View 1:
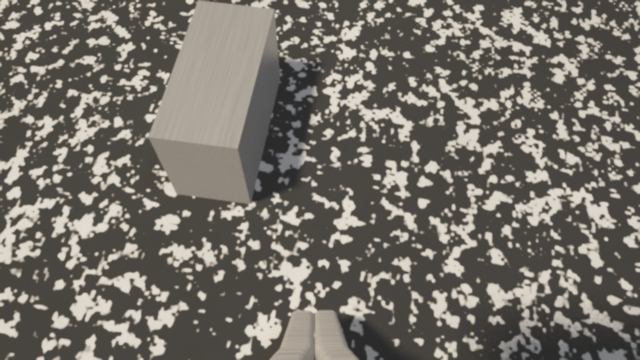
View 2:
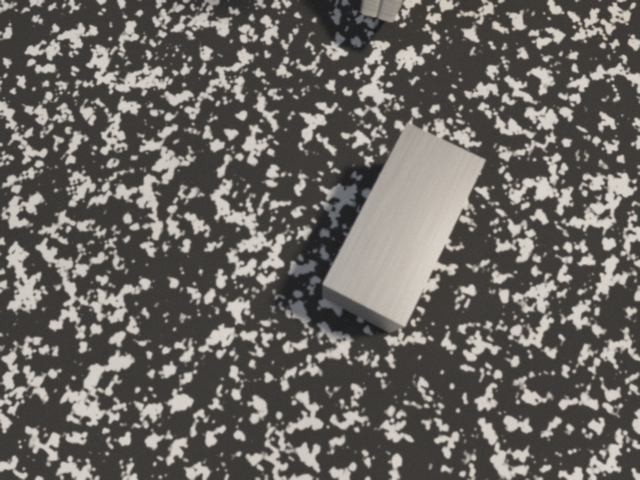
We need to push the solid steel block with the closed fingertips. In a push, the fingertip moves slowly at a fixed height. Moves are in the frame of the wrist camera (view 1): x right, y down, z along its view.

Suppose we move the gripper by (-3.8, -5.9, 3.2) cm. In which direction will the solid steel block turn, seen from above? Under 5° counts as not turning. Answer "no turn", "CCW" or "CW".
CW

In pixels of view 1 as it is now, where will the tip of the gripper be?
(203, 143)

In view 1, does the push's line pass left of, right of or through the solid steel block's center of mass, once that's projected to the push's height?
Left of it
